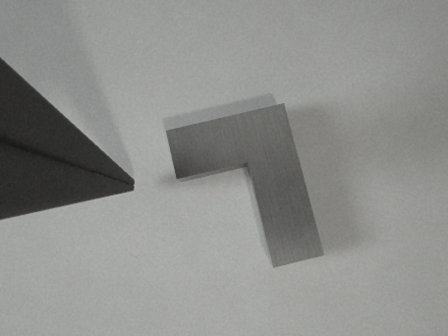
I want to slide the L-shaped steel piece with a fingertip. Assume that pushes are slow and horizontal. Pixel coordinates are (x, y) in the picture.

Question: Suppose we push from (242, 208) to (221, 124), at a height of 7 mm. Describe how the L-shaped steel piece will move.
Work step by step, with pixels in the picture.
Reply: In the picture, it goes mostly up.
The center of mass is at (255, 173).
The push's line passes left of the center of mass.
Pushing up, left of the center of mass, turns it clockwise.
Answer: It slides, and turns clockwise by about 20° (seen from above).
